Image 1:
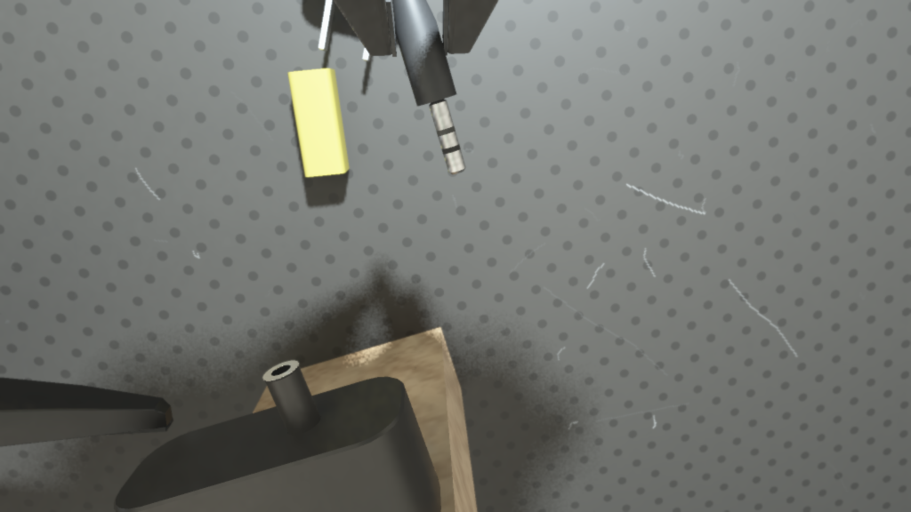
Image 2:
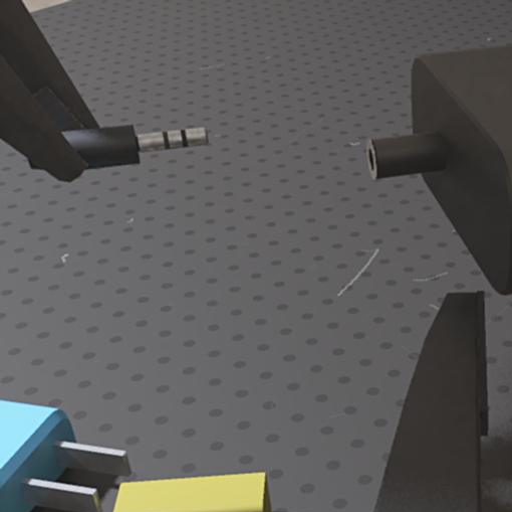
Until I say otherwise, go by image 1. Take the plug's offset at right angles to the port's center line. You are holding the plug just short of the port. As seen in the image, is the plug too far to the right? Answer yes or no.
Yes

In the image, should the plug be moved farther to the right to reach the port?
No

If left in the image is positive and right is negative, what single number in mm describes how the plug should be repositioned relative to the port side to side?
+44 mm

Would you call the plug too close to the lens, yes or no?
No

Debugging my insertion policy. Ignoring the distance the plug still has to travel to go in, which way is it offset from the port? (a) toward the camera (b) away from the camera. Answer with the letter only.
b
